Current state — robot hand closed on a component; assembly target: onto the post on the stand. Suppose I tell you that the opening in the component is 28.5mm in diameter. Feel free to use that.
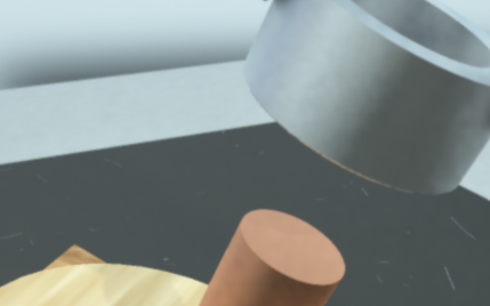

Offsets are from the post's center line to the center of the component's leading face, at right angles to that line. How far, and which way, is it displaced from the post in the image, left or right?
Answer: 1.5 mm left

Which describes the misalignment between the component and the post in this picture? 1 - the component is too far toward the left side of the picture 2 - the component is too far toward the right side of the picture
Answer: 1

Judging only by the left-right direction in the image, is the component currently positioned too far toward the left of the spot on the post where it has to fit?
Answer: Yes

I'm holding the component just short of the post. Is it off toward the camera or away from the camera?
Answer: It's off away from the camera.

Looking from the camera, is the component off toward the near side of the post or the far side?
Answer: Far side

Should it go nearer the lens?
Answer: Yes
